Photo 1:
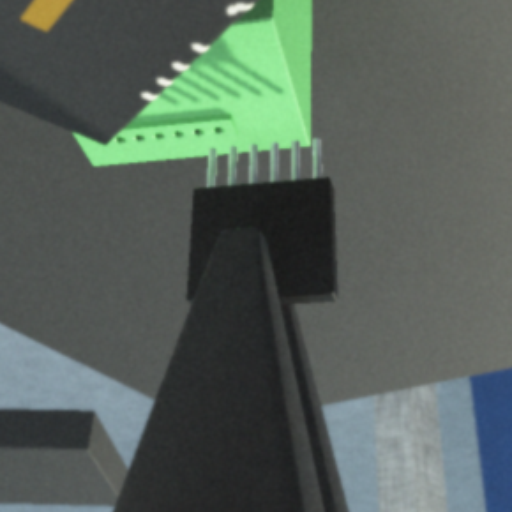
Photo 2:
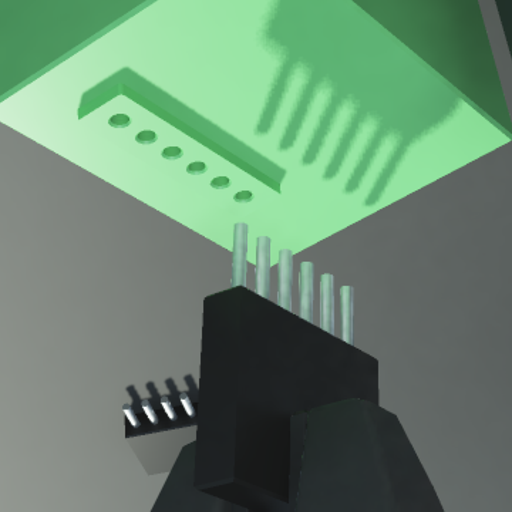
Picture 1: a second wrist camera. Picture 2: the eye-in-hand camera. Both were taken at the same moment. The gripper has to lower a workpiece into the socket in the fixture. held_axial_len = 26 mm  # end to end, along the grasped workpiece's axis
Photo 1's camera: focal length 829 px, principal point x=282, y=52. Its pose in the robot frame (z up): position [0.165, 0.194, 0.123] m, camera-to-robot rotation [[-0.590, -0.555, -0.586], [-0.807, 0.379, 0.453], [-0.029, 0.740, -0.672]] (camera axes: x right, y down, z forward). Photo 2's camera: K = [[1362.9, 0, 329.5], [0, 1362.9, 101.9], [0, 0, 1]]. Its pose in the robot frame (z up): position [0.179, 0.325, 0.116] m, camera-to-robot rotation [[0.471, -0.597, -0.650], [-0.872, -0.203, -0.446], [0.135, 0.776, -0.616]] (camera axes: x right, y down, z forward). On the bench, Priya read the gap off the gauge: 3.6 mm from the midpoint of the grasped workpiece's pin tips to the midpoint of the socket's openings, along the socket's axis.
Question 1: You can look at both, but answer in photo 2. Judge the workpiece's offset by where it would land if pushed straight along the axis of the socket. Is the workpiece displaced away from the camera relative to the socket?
Yes
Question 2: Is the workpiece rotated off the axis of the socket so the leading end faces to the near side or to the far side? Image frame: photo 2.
Near side
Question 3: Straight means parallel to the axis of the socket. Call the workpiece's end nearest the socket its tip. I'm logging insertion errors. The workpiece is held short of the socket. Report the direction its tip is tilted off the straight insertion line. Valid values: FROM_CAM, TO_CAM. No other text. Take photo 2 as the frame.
TO_CAM
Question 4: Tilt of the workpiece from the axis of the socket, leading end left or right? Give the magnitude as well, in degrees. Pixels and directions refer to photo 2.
Right, 8°
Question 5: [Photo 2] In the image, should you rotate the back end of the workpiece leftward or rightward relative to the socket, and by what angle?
Rightward, 8°
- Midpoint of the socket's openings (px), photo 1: x=168, y=135
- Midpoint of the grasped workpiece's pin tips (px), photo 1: x=264, y=144
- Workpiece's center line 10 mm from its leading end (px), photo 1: x=263, y=201
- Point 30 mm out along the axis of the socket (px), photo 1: x=144, y=301
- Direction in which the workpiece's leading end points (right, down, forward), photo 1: [0.00, -0.84, 0.54]
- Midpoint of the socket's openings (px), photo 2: x=184, y=160
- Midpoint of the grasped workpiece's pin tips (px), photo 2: x=296, y=258
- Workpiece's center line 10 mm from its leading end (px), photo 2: x=294, y=351
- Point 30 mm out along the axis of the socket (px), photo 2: x=210, y=460
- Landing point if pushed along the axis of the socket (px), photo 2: x=291, y=228
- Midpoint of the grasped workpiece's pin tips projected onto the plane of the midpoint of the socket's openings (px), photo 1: x=265, y=127
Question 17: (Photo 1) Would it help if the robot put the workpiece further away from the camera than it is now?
Yes
